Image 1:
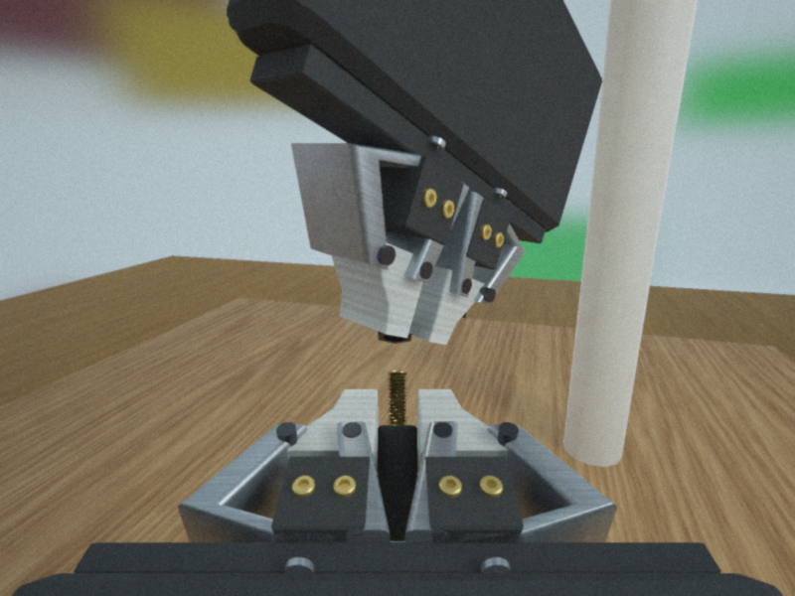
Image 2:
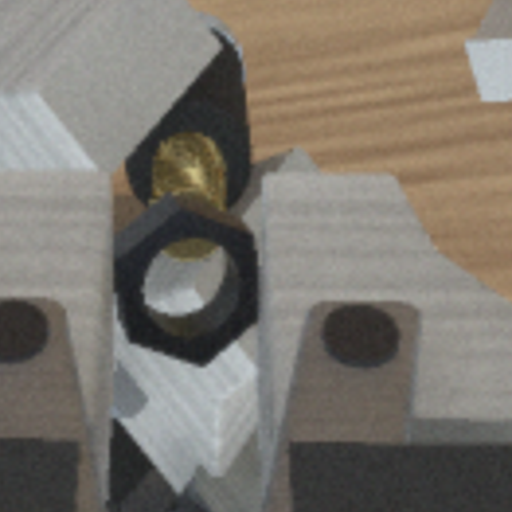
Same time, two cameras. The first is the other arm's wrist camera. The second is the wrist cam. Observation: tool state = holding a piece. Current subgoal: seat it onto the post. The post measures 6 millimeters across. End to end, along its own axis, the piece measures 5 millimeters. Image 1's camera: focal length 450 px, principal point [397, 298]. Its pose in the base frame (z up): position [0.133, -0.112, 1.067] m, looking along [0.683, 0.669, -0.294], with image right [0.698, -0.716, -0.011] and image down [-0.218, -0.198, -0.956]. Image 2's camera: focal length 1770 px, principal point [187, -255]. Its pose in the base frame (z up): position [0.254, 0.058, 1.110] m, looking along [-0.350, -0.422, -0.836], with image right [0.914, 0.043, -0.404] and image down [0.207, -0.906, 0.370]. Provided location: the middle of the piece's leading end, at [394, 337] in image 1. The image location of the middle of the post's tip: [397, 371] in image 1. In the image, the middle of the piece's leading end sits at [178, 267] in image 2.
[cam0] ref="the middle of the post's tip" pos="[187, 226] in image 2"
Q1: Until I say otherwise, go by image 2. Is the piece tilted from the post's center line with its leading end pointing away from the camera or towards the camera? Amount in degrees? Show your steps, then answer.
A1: Leading end at [178, 267]
10 mm back along its center line: [205, 309]
If it were straight, that would be at [177, 325]
The difference has a component of 14.9 px towards the camera
At about 14.85 px/mm, that's 14.9 / 14.85 = 1.0 mm
Its tail end leans asin(1.0 / 10) = 6° that way, so its leading end points away from the camera
So: Away, 6 degrees

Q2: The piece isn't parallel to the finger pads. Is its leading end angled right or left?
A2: Left

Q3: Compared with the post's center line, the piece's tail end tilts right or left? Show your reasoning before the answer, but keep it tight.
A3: Leading end at [178, 267]
10 mm back along its center line: [205, 309]
If it were straight, that would be at [177, 325]
The difference has a component of 28.0 px right
At about 15.34 px/mm, that's 28.0 / 15.34 = 1.8 mm
Its tail end leans asin(1.8 / 10) = 10° that way, so its leading end points left
So: Right
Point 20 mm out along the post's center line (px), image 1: [397, 301]
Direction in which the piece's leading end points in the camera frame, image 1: [-0.04, 0.91, -0.42]
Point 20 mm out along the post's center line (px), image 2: [186, 336]
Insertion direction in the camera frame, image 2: [0.00, -0.09, 1.00]
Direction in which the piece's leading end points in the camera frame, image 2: [-0.18, 0.01, 0.98]
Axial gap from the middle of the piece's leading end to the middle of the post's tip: 9.4 mm
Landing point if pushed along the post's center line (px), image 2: [179, 220]
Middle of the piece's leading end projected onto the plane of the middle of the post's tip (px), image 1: [394, 371]
